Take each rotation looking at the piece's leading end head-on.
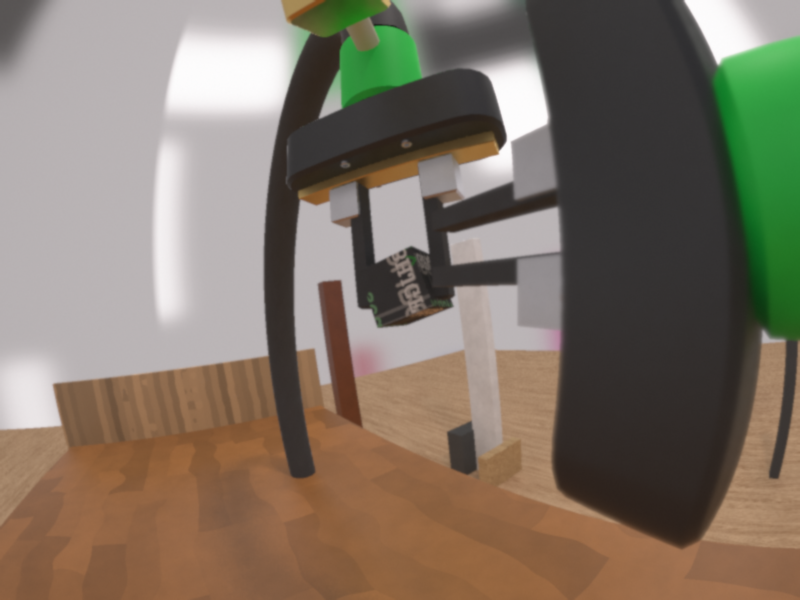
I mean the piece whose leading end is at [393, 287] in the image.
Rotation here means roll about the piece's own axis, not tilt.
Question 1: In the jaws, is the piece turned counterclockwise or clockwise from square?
counterclockwise
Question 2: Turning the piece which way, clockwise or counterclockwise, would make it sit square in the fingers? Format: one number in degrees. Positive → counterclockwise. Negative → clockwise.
-14
